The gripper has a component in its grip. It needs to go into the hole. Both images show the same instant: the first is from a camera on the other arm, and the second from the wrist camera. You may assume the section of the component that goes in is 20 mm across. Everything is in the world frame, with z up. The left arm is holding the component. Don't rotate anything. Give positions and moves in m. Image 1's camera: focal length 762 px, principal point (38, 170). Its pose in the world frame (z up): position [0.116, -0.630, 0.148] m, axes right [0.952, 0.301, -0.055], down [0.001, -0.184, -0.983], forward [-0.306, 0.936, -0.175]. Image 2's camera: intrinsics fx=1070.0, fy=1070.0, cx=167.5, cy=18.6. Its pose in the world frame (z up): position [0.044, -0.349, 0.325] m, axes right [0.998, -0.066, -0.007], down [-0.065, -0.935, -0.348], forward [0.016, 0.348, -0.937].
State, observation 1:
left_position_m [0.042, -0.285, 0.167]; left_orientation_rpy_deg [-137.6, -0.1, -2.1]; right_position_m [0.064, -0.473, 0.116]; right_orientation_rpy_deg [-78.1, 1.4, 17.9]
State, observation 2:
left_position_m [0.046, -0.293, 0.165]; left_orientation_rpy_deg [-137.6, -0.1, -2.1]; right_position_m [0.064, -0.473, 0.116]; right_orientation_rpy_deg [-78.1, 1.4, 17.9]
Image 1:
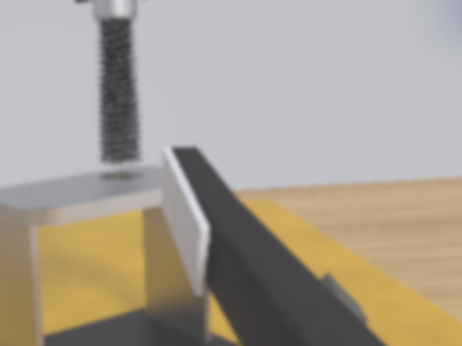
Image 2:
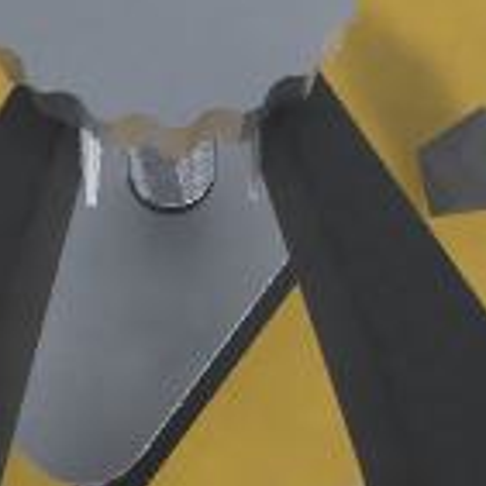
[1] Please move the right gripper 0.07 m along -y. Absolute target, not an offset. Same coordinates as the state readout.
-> [0.064, -0.543, 0.116]
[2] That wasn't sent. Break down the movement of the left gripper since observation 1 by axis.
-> [0.004, -0.008, -0.002]
